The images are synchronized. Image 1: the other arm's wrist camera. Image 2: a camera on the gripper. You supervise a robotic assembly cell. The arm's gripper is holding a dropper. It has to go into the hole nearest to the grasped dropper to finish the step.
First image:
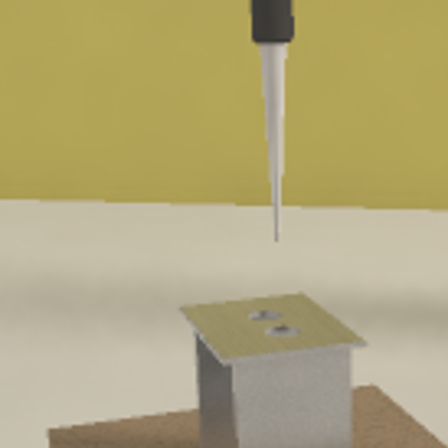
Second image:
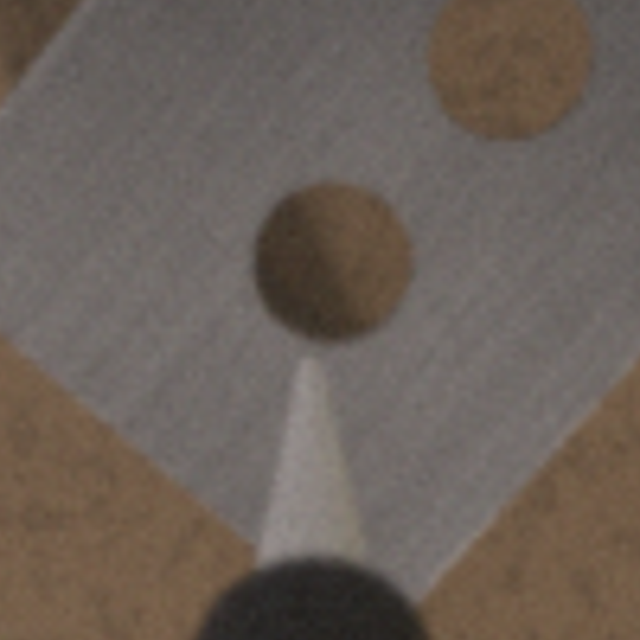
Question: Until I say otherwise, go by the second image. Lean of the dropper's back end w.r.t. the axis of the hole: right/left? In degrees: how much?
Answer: 0°
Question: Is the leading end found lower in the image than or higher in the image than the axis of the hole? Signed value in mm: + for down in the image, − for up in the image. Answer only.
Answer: 0
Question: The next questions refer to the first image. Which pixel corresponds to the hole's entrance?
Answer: [282, 331]
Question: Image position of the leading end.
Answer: [277, 242]
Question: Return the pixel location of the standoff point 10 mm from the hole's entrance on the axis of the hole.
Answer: [281, 294]
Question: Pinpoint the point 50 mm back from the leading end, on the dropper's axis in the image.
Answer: [272, 32]
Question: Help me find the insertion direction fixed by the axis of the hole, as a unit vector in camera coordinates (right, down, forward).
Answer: [0.04, 0.92, 0.38]
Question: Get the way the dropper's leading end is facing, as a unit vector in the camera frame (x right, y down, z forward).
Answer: [0.04, 0.92, 0.38]
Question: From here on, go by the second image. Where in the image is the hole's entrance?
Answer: [332, 263]
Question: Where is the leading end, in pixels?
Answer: [311, 369]
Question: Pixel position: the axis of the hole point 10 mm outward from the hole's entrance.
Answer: [333, 303]
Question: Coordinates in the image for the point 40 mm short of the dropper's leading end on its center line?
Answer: [312, 608]
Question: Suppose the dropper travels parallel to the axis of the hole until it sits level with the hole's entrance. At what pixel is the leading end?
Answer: [311, 266]
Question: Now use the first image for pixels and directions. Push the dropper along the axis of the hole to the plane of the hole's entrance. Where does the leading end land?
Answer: [279, 332]
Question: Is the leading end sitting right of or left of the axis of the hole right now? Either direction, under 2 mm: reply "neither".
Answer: neither
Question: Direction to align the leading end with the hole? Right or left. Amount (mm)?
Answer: Right, 1 mm
